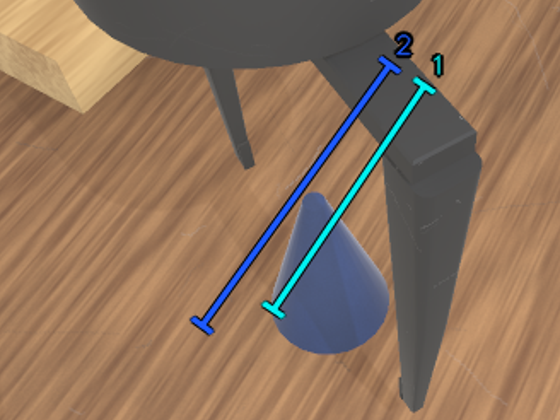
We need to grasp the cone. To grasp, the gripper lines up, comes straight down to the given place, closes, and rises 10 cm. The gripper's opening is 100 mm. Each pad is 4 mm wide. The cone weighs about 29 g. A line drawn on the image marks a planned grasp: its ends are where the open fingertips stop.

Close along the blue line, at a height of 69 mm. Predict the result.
The fingers miss it, and close on air.
